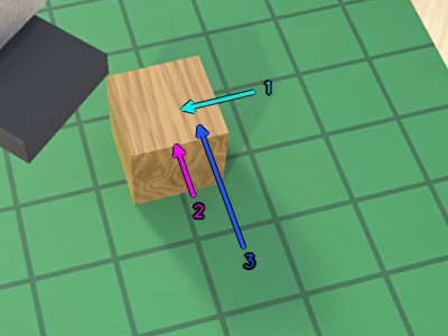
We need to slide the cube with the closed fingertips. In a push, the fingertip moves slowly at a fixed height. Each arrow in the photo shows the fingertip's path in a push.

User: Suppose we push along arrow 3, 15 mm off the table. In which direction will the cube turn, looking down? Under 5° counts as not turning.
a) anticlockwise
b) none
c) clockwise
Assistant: a

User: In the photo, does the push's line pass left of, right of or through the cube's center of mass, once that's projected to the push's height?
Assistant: Right of it

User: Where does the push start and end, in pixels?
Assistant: From (243, 247) to (199, 126)
